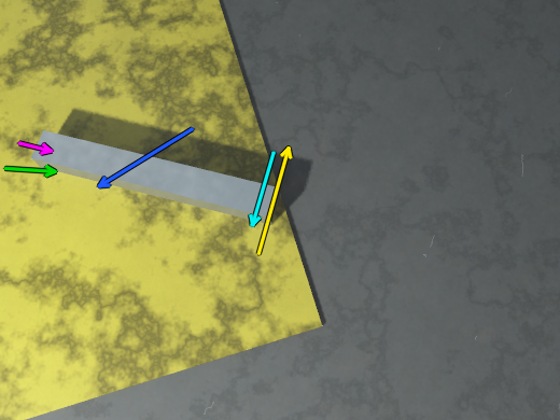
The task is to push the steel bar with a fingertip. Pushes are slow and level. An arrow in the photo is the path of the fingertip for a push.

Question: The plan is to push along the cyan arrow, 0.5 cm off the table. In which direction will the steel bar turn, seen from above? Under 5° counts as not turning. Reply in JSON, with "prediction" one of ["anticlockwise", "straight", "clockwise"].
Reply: {"prediction": "clockwise"}
